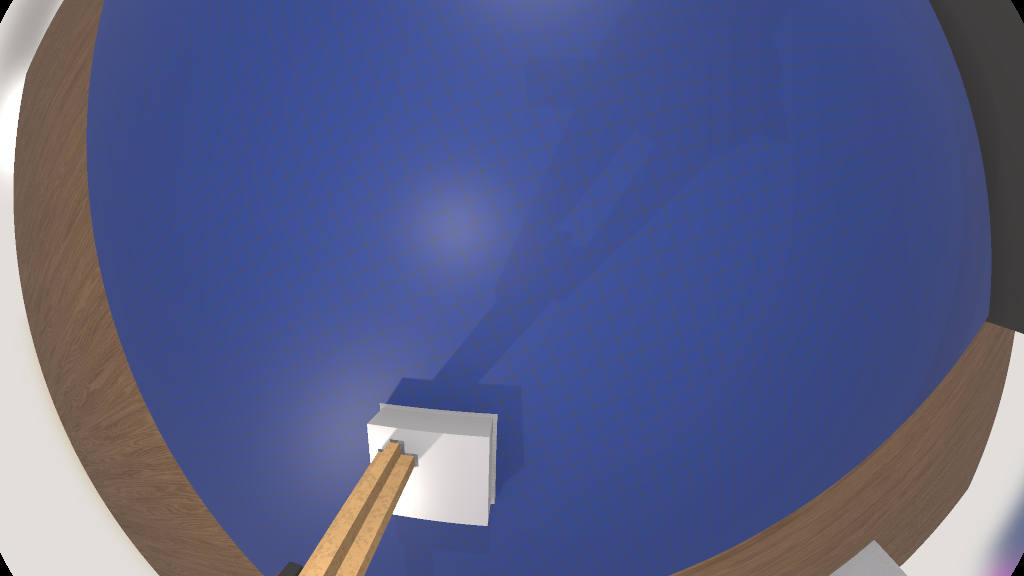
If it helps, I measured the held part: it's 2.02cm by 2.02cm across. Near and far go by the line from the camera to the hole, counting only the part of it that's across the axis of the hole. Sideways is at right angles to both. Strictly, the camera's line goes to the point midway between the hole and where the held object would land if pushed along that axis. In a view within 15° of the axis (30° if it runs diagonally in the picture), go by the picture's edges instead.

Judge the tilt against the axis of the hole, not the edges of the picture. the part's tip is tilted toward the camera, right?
yes
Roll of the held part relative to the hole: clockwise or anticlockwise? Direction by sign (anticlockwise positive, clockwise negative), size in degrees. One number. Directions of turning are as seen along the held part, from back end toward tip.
2
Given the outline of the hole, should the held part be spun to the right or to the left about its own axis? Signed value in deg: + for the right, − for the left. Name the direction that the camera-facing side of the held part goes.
2
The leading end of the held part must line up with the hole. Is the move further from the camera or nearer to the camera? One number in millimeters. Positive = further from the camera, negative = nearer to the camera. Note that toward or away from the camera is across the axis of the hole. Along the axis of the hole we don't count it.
0.8
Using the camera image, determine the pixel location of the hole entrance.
(397, 458)
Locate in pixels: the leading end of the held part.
(396, 457)
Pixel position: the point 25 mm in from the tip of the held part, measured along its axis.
(381, 485)
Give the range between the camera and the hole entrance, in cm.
20.2 cm
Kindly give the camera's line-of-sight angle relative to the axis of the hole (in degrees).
35
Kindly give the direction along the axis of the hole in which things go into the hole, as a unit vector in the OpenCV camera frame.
[0.02, -0.04, 1.00]
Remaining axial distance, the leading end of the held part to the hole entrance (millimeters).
1.1 mm
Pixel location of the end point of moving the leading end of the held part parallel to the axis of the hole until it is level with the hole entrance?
(397, 456)
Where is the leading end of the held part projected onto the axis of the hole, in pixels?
(397, 459)
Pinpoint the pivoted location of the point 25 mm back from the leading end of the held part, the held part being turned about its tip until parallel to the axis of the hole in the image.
(381, 481)
